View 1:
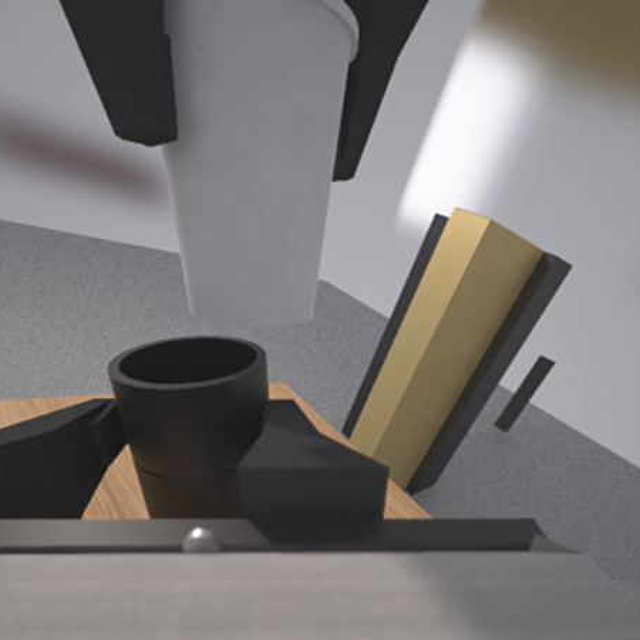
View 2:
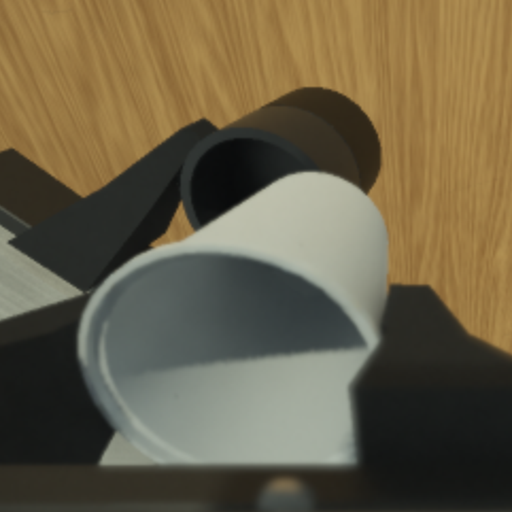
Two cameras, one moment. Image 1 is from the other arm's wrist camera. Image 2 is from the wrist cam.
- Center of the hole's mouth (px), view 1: (190, 357)
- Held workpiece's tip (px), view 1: (253, 313)
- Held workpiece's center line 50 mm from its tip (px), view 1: (249, 74)
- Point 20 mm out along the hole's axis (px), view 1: (177, 276)
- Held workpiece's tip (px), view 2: (320, 239)
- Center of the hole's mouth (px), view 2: (259, 208)
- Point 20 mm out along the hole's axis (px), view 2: (224, 240)
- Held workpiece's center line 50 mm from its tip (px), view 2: (255, 356)
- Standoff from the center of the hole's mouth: 9.4 mm
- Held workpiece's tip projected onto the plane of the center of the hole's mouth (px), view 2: (331, 224)
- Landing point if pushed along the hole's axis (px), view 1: (255, 347)

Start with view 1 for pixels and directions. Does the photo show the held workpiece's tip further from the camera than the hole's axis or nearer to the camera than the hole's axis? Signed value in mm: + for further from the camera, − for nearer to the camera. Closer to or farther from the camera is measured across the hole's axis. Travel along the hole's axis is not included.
5.1

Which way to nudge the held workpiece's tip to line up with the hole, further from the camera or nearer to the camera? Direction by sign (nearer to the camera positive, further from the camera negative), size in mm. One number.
5.1

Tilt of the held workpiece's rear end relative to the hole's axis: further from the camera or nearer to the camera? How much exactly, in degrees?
Further, 4 deg

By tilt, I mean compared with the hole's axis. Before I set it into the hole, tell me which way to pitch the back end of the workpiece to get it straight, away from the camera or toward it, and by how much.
Toward the camera by 4°

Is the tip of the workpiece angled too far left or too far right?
Too far left

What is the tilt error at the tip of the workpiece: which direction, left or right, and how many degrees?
Left, 4°

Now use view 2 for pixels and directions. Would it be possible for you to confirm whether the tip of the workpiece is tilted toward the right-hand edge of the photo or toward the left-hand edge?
It is tilted toward the left-hand edge.
